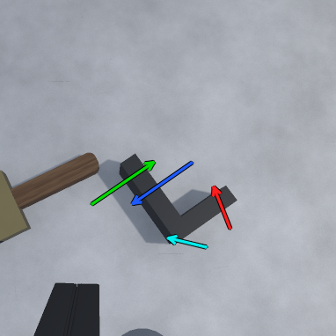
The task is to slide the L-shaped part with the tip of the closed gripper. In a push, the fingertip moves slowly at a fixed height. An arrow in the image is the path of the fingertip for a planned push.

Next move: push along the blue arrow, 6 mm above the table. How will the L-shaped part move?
It slides, and turns counterclockwise by about 20° (seen from above).
